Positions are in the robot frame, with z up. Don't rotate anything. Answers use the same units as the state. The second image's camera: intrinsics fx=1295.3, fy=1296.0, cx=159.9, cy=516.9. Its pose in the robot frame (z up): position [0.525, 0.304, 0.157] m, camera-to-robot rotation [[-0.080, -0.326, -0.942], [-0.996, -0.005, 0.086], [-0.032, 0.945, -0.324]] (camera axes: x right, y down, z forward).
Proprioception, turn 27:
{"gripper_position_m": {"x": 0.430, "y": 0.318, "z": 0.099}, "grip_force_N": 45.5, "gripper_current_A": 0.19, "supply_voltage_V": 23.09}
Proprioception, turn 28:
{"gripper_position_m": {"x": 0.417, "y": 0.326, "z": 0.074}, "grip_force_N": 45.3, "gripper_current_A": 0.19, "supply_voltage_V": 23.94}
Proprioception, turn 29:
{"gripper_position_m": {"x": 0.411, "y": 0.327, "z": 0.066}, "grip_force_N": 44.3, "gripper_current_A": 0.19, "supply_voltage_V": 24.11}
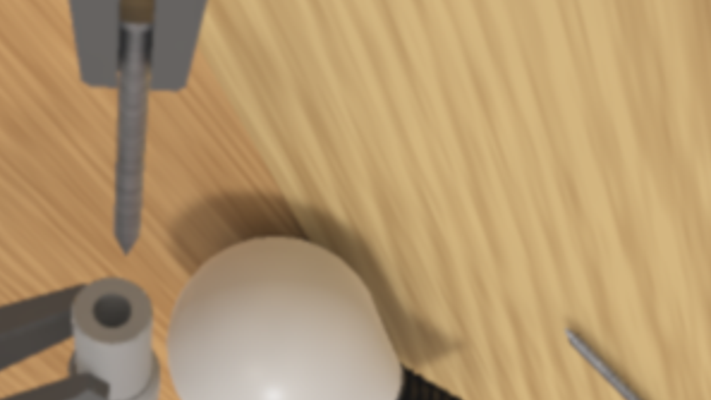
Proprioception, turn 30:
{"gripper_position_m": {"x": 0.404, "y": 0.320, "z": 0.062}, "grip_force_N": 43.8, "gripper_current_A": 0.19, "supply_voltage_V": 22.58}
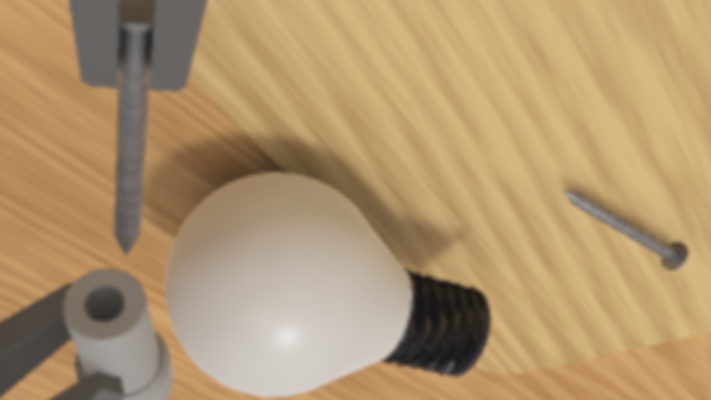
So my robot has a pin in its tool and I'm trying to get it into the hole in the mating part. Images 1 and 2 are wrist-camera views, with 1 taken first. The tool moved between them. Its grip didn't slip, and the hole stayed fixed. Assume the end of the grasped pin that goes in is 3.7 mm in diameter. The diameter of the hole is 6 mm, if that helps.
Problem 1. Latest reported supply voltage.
22.58 V

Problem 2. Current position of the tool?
{"x": 0.404, "y": 0.320, "z": 0.062}

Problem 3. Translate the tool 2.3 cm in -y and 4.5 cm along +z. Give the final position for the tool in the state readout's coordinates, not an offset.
{"x": 0.404, "y": 0.297, "z": 0.107}
